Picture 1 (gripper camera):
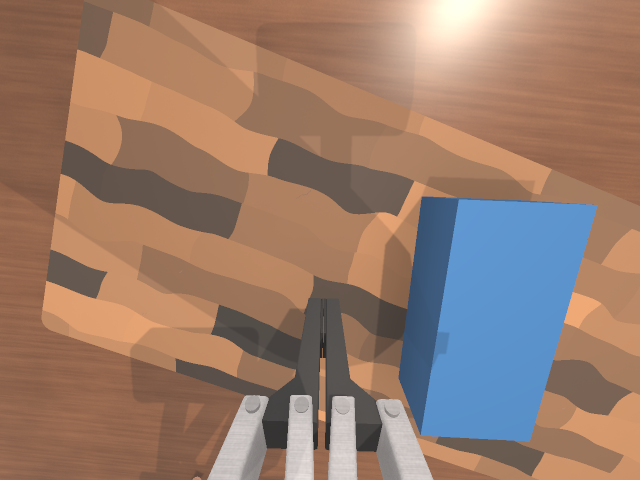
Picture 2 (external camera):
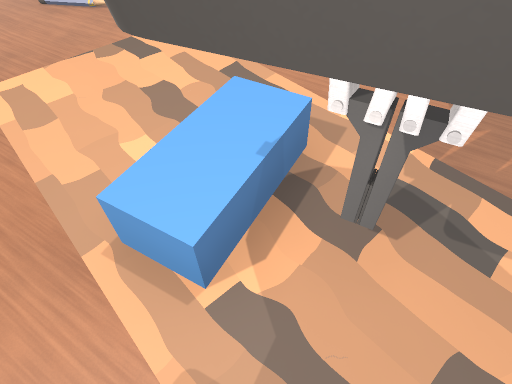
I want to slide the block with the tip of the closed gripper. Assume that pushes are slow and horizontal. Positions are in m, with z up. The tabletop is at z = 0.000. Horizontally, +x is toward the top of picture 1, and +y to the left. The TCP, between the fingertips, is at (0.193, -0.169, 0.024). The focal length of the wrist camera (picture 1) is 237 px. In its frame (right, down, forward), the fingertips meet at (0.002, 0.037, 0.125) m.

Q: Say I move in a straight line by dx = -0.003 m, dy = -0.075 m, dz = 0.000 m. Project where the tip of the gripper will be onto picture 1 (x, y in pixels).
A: (467, 317)

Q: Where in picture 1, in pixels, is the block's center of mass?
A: (473, 312)

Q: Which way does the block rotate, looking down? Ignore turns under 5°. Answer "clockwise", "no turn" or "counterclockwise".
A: no turn

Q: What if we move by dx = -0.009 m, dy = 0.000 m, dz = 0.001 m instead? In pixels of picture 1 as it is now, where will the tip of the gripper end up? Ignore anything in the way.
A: (323, 327)
